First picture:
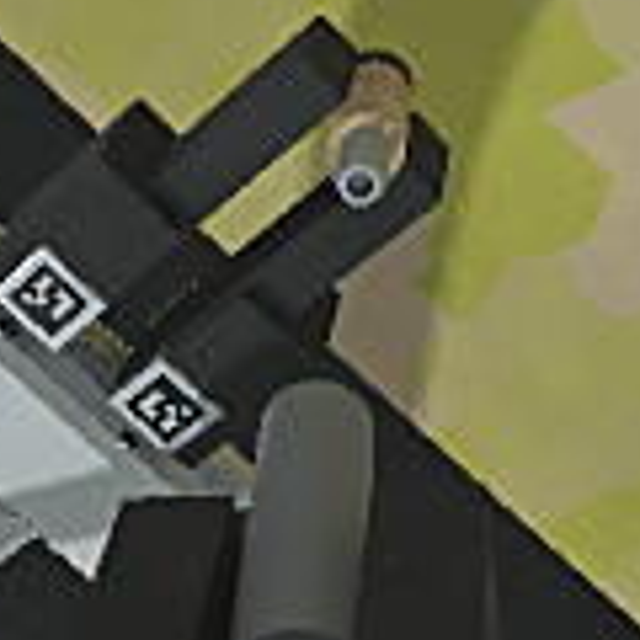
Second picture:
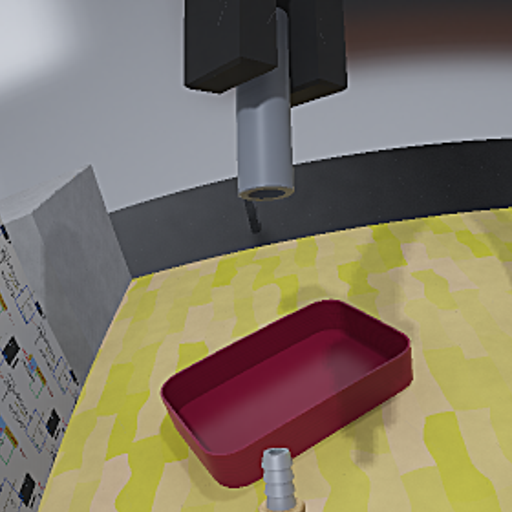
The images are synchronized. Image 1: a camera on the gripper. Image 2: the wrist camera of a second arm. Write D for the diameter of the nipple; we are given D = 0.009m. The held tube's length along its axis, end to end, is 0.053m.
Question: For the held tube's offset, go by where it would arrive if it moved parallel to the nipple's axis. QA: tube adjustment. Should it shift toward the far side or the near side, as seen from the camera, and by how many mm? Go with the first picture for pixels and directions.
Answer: Near side, 5 mm
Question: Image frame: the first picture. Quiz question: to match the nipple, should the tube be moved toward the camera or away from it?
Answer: Toward it
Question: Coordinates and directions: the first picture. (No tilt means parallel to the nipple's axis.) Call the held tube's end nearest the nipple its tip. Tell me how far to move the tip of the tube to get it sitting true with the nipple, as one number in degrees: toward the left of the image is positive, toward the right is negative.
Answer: -2°
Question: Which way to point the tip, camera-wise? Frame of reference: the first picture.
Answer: Toward the camera.
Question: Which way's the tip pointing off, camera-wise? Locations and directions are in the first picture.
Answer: Away from the camera.
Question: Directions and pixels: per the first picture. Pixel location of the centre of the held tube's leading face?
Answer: (317, 430)
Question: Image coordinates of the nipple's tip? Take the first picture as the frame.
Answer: (360, 185)
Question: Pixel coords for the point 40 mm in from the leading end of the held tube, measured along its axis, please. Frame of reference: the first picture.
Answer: (304, 611)
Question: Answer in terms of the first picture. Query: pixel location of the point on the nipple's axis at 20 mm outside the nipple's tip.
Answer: (352, 235)
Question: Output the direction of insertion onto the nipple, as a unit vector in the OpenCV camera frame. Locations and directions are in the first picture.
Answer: [0.00, -0.39, 0.92]
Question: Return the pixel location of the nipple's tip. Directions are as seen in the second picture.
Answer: (276, 451)
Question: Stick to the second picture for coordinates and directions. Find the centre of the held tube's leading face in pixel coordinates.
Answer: (266, 194)
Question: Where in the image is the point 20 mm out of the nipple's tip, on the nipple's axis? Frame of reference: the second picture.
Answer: (270, 380)
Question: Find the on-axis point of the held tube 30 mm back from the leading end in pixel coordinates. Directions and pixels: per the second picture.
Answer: (262, 89)
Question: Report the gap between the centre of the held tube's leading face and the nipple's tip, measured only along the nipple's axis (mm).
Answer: 69 mm
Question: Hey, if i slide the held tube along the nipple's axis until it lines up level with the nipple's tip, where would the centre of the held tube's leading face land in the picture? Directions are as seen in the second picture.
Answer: (283, 456)
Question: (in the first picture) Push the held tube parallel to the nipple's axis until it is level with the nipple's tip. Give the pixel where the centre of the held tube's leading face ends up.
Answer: (352, 211)
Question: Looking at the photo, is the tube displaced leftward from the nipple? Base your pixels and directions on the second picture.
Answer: No
